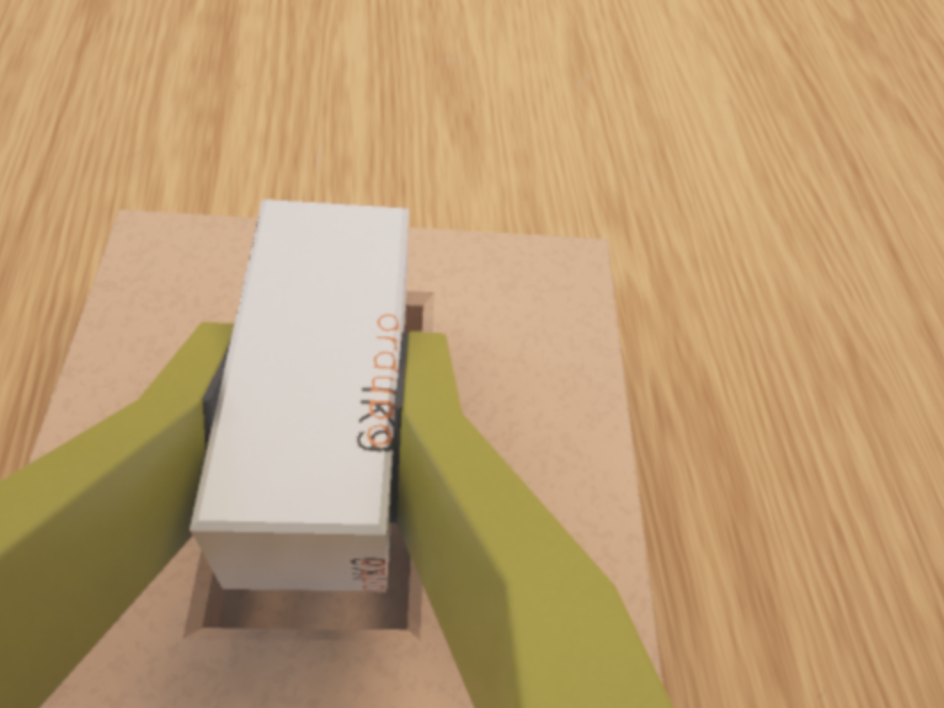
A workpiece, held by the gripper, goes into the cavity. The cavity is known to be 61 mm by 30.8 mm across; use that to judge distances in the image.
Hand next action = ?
It's lined up and straight, so guide it straight in.
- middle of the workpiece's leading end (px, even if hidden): (326, 425)
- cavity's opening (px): (327, 439)
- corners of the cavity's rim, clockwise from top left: (265, 291), (424, 299), (407, 627), (199, 624)
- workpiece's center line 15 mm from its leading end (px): (320, 382)
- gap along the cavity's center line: 5.5 mm
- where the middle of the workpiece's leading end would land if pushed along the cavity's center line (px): (328, 440)
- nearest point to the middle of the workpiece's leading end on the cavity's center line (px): (325, 424)
